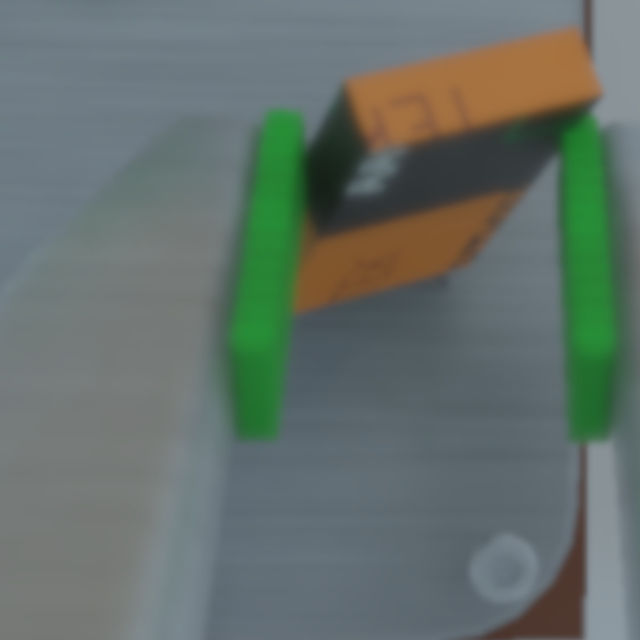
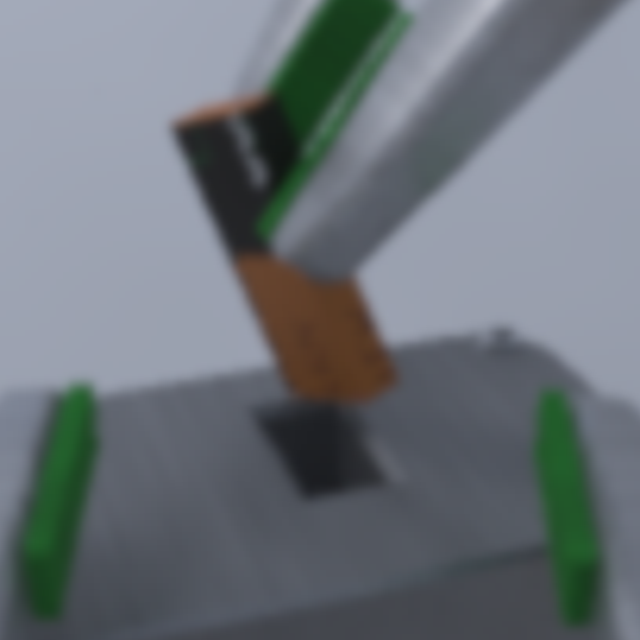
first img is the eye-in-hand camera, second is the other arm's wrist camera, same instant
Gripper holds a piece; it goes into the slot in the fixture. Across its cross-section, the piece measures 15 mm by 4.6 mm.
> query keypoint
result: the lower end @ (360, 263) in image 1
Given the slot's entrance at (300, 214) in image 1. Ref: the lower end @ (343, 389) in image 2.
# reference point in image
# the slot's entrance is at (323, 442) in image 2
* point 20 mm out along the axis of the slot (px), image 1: (292, 195)
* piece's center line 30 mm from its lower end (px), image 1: (473, 92)
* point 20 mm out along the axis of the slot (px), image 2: (314, 251)
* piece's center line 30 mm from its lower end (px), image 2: (224, 116)
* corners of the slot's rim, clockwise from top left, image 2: (259, 409), (336, 396), (394, 477), (309, 493)
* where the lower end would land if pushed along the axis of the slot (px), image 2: (344, 417)
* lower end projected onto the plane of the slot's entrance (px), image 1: (360, 264)

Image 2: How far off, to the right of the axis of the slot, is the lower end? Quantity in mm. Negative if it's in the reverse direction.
2.3

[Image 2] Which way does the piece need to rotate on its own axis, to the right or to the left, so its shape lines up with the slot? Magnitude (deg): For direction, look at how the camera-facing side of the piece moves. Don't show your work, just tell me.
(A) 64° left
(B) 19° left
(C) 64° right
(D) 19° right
B

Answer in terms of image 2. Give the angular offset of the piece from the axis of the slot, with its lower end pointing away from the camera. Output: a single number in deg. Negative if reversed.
-8

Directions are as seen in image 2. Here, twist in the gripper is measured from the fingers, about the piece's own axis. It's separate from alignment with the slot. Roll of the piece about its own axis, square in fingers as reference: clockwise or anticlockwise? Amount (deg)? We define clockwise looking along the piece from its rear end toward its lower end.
anticlockwise, 21°

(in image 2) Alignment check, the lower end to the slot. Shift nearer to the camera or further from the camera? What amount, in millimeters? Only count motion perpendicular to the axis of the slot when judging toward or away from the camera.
nearer, 5.1 mm

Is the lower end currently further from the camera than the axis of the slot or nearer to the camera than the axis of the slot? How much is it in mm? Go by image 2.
further, 5.1 mm
